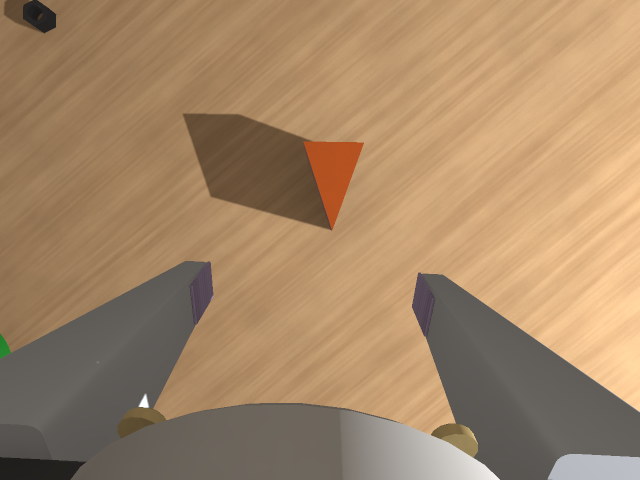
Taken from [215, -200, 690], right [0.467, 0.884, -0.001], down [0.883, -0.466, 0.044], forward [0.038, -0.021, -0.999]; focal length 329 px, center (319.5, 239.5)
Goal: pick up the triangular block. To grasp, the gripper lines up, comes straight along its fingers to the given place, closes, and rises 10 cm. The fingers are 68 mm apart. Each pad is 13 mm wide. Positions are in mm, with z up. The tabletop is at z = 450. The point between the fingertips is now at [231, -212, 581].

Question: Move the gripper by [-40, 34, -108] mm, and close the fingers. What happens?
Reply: It's held firmly, and lifts cleanly.
